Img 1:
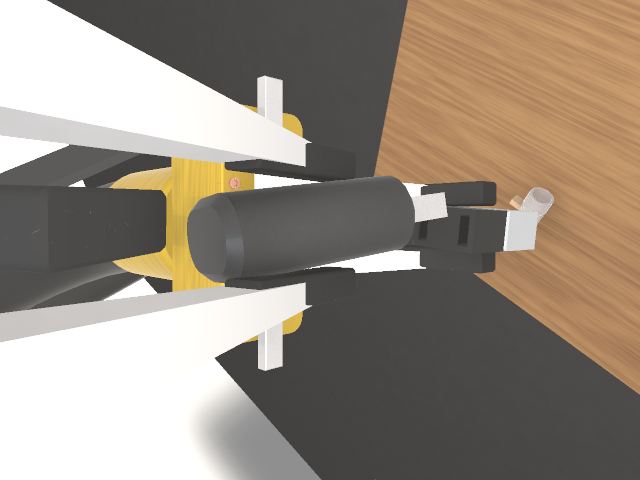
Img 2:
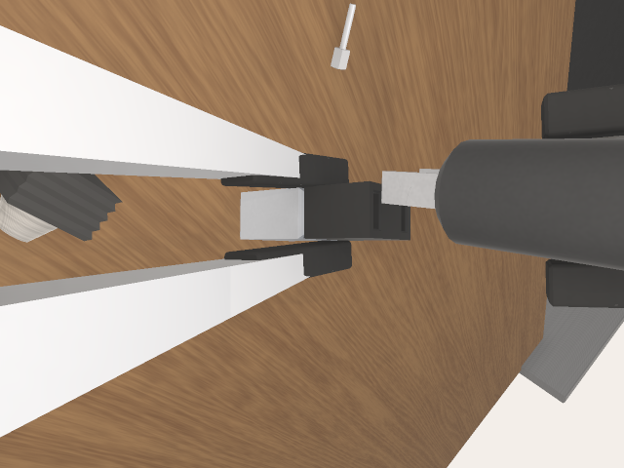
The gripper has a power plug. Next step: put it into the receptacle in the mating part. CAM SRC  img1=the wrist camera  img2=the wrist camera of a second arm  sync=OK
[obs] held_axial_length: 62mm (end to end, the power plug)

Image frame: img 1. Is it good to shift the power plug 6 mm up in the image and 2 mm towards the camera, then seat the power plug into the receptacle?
No. That move goes the wrong way. Swing the power plug's back end 8° up in the image and 11° towards the camera, pivoting on its tip. Turn it 10° clockwise, as seen from its back end. Shift the power plug 6 mm down in the image and 2 mm towards the camera. Then guide it straight in.

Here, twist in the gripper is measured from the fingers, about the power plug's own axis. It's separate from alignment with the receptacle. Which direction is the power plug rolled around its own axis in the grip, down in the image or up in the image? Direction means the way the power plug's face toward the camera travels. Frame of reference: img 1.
Up

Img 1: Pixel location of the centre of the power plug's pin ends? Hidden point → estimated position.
(427, 206)

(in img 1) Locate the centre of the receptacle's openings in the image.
(442, 227)

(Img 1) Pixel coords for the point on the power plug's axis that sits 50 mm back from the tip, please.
(258, 233)

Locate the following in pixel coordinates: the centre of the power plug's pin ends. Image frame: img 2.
(402, 185)

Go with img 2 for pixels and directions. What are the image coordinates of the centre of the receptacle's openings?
(391, 212)

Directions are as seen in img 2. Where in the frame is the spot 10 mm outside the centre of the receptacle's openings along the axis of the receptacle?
(435, 210)

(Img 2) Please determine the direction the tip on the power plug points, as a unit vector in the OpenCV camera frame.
[-0.69, -0.13, 0.72]

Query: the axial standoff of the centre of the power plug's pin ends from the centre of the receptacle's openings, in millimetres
4 mm

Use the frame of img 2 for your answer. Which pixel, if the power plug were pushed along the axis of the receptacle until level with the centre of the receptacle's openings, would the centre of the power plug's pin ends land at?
(386, 186)

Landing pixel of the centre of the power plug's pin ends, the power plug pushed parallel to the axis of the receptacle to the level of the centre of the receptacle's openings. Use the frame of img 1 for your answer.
(435, 207)
